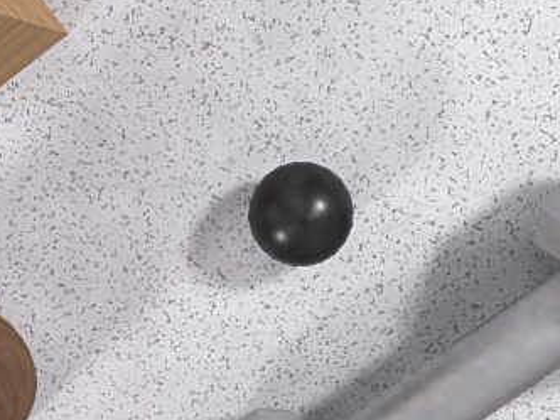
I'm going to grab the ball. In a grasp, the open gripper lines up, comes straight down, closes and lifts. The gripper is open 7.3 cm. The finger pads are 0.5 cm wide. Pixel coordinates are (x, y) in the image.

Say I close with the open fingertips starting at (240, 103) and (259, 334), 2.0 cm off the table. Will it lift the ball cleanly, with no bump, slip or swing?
No.
